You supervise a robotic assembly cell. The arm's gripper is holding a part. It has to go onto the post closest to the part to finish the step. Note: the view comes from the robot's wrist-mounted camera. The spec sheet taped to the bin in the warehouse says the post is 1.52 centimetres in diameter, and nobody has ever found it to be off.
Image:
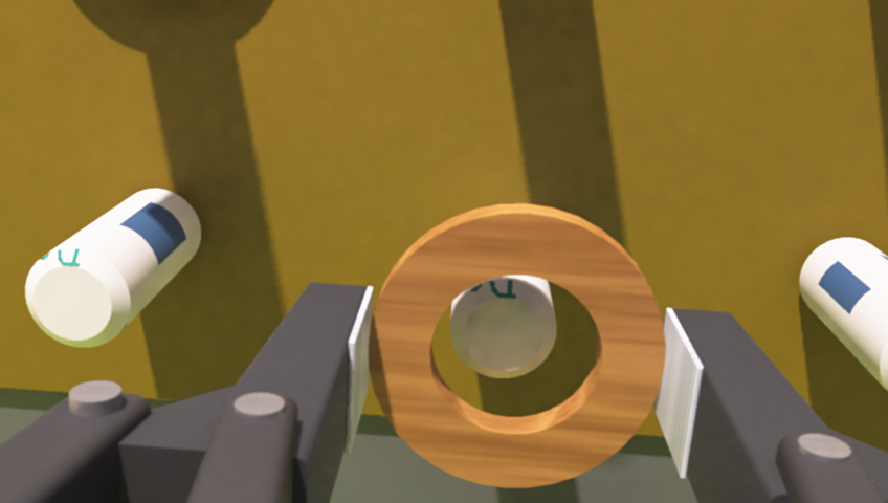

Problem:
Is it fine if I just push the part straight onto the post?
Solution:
Yes. It's lined up and straight, so slide it straight on.
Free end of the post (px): (503, 334)
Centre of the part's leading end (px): (514, 342)
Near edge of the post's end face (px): (500, 297)
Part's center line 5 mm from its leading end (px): (515, 356)
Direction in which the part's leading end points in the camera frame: [0.04, -0.30, 0.95]
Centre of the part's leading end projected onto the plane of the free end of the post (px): (514, 337)
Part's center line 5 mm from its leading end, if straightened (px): (515, 356)
